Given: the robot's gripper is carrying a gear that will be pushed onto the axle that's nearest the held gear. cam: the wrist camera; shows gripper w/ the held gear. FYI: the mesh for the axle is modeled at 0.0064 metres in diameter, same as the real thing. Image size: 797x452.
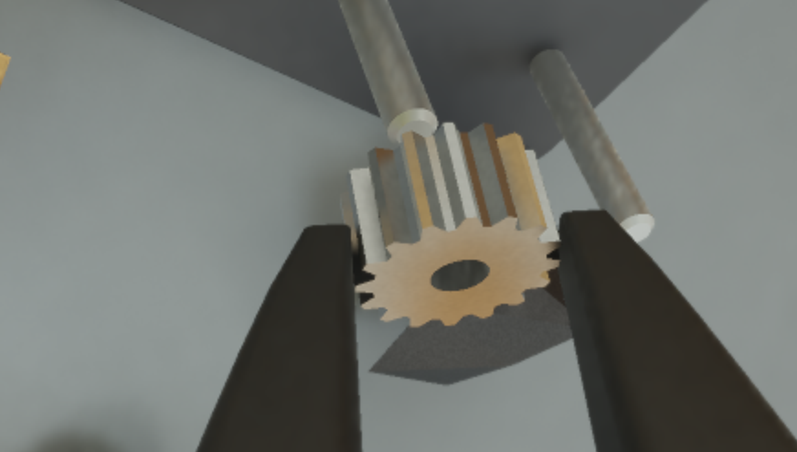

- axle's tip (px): (414, 133)
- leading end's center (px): (439, 185)
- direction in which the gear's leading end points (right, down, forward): [-0.18, -0.84, 0.51]
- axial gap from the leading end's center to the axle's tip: 9.4 mm
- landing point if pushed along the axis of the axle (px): (417, 130)
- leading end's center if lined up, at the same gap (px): (436, 188)
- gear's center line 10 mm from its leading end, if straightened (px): (464, 249)

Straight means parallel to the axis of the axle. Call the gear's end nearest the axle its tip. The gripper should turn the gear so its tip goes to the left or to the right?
So the tip goes to the left.

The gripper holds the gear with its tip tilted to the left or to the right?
The tip is tilted to the right.

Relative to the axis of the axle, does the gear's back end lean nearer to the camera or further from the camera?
further

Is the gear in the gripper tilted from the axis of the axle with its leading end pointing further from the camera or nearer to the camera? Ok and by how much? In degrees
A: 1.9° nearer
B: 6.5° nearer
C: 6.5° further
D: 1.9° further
B
